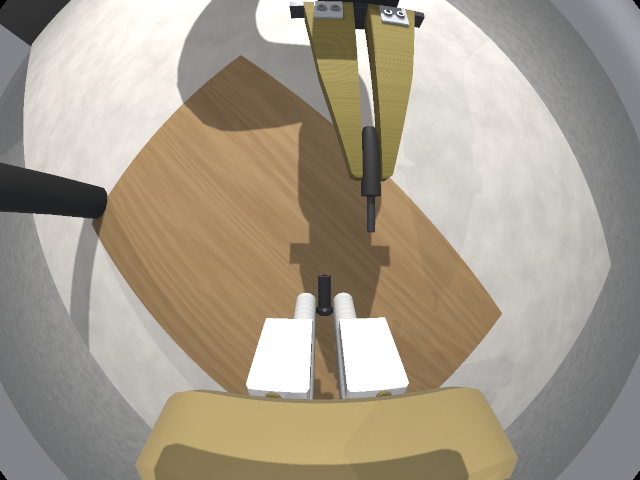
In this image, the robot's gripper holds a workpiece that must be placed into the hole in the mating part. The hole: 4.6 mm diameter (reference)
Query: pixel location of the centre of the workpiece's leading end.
[371, 232]
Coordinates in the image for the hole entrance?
[324, 275]
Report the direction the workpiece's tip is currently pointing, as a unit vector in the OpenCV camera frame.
[0.00, 1.00, 0.06]
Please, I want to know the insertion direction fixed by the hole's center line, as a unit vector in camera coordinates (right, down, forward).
[0.00, 1.00, 0.06]
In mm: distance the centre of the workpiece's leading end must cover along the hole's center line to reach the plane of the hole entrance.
25.9 mm
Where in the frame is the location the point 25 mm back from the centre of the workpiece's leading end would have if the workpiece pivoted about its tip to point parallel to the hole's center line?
[370, 181]
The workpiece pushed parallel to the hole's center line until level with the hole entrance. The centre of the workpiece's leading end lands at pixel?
[369, 284]
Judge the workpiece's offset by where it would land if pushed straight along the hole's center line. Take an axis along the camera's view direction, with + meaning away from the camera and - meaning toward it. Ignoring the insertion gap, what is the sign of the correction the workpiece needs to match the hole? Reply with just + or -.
+
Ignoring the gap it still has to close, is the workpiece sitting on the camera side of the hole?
Yes
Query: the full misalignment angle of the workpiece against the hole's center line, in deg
0
